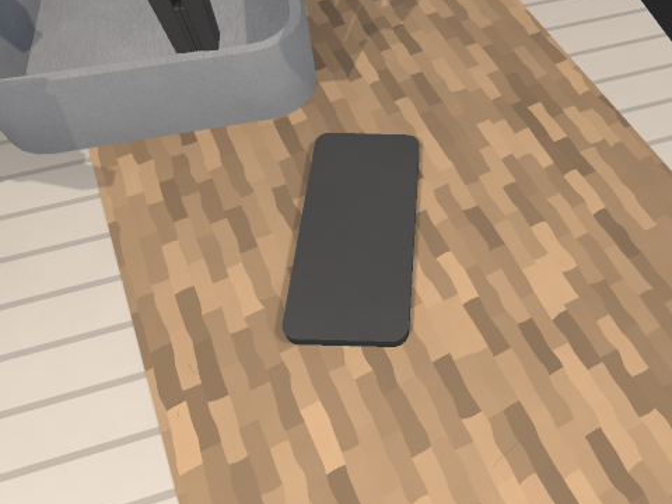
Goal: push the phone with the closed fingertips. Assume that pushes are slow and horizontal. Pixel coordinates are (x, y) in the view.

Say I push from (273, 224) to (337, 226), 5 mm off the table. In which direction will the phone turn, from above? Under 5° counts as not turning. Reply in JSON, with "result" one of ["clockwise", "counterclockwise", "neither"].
{"result": "neither"}
